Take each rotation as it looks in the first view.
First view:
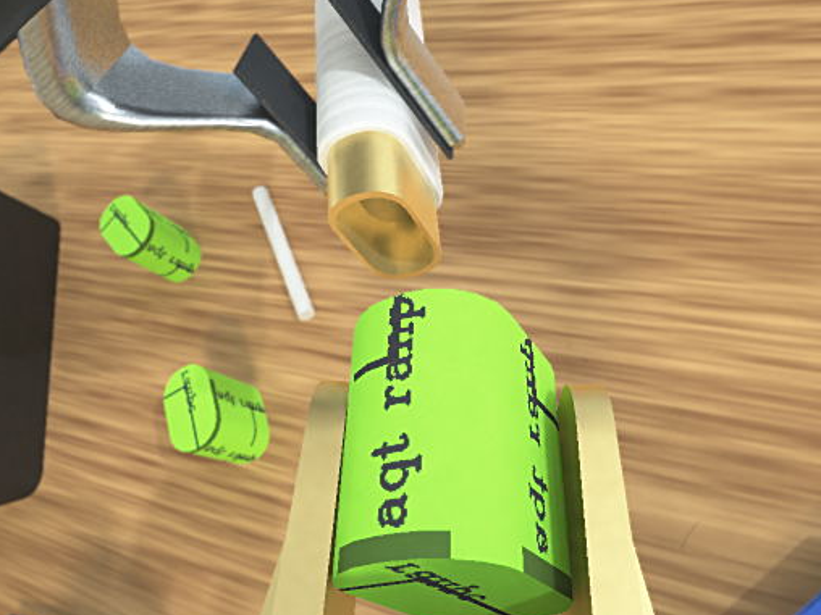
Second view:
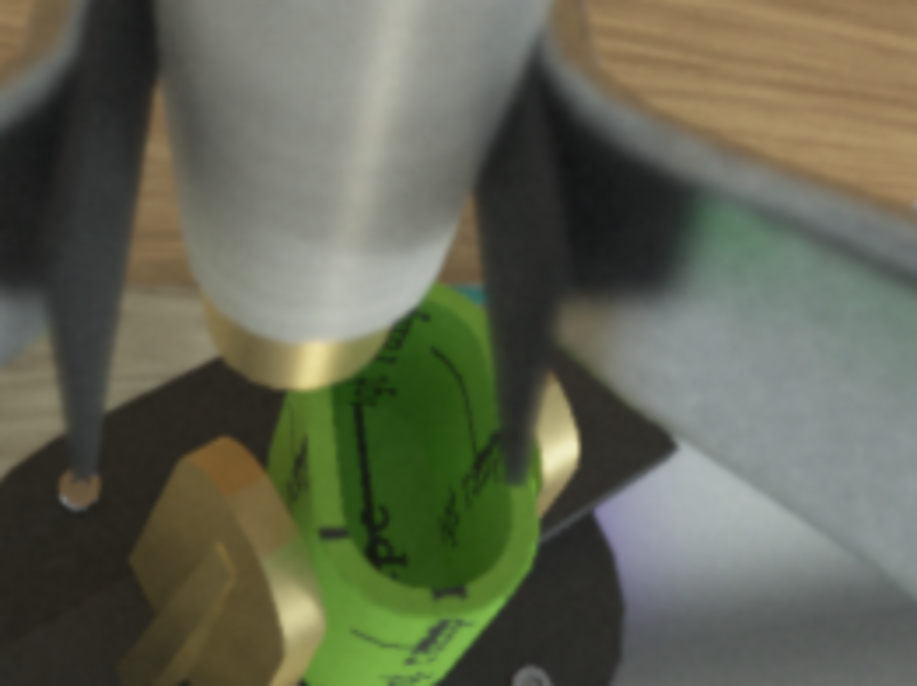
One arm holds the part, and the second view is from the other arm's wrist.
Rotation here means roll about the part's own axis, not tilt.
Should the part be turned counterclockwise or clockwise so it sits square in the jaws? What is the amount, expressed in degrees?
clockwise, 27 degrees
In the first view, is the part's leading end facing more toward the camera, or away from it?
away
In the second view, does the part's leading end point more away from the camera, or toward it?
toward
